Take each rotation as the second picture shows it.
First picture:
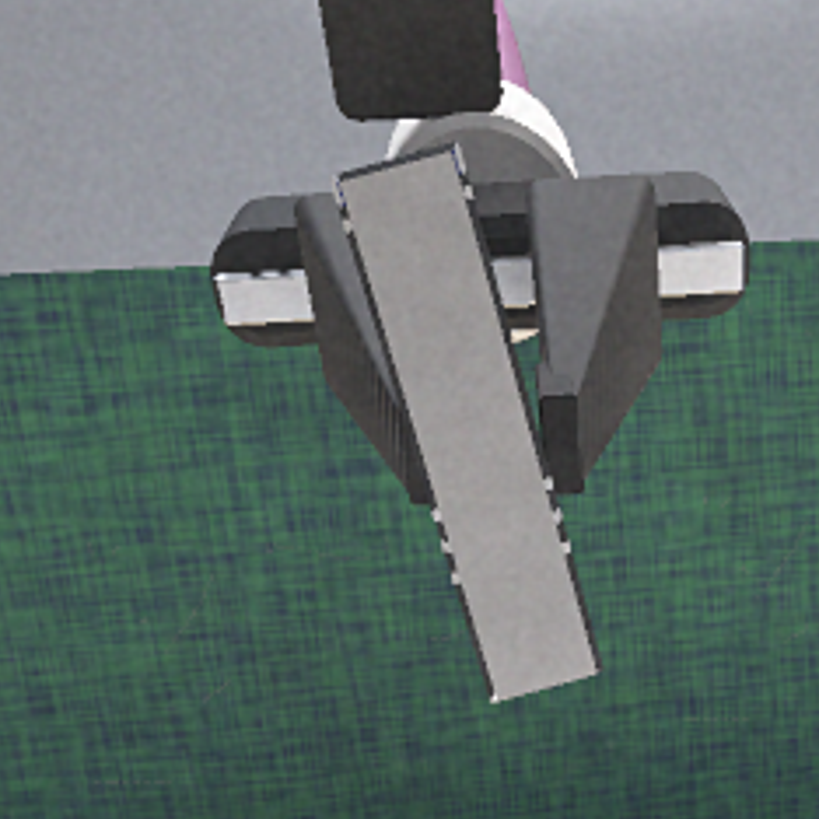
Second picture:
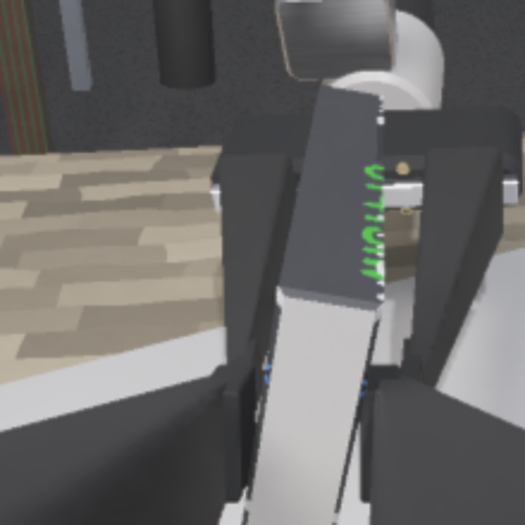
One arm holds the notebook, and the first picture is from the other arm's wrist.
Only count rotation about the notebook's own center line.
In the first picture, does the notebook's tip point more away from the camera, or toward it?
Toward
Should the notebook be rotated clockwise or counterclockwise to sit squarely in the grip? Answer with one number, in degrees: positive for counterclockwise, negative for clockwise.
+11
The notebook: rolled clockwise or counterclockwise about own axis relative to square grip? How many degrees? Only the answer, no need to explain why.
Clockwise, 11 degrees
